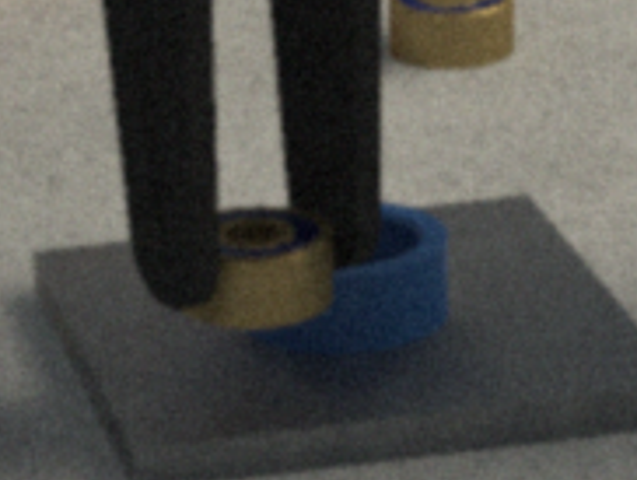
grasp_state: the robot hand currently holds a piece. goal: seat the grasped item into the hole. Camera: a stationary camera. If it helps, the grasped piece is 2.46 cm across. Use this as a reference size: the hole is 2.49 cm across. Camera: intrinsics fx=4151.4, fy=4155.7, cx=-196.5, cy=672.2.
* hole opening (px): (341, 237)
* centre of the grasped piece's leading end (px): (255, 299)
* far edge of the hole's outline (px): (340, 210)
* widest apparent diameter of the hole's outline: 152 px
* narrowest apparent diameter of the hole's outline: 54 px
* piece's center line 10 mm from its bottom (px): (253, 239)
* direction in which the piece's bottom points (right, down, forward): [0.07, 0.89, 0.45]

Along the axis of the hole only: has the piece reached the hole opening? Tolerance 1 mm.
yes
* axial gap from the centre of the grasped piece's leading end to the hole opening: 0.1 mm
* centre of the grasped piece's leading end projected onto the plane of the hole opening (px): (255, 299)

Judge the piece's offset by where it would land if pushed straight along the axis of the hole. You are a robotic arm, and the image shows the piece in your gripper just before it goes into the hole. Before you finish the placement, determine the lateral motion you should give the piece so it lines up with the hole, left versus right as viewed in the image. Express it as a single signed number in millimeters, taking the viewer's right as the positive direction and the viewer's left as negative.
+14.0 mm

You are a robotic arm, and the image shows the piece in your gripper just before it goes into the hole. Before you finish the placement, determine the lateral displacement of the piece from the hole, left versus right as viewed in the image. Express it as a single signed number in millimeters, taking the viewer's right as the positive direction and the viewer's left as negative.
-14.0 mm

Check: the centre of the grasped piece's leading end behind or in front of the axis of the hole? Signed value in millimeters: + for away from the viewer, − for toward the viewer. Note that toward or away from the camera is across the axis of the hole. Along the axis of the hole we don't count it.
-26.1

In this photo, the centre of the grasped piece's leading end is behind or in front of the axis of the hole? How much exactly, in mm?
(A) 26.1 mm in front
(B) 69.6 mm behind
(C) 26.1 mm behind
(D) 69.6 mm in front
A
